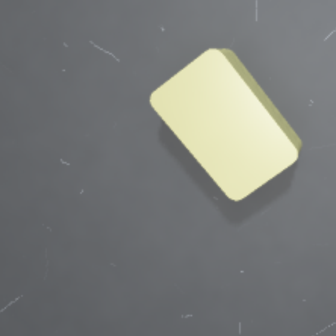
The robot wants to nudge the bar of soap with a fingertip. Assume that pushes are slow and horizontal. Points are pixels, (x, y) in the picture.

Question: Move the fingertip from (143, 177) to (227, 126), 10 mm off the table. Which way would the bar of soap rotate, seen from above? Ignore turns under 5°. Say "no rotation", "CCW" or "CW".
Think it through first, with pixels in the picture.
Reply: In the picture, it goes mostly right.
The center of mass is at (231, 124).
The push's line passes through the center of mass.
Pushing right, through the center of mass, slides it with almost no turn.
Answer: no rotation
